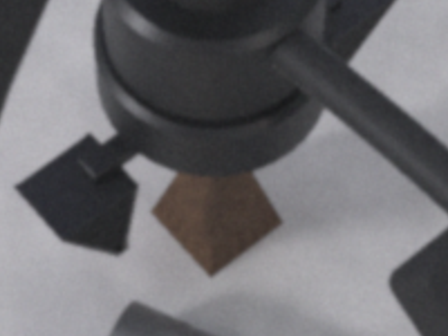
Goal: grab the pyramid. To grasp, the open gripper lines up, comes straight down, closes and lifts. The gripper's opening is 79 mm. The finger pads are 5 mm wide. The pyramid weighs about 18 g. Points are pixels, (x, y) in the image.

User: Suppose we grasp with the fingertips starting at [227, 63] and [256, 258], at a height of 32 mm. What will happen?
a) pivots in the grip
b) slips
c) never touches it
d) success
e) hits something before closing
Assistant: b
